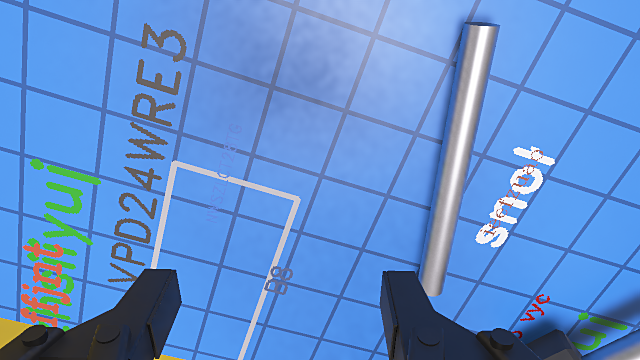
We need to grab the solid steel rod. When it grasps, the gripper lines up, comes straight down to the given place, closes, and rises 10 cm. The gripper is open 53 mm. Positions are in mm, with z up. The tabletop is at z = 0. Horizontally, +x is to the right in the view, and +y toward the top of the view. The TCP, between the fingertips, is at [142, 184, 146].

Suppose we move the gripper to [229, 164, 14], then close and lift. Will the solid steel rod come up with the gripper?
No.

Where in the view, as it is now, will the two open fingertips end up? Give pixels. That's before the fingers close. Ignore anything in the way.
[411, 154] and [507, 154]

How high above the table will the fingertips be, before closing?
14 mm
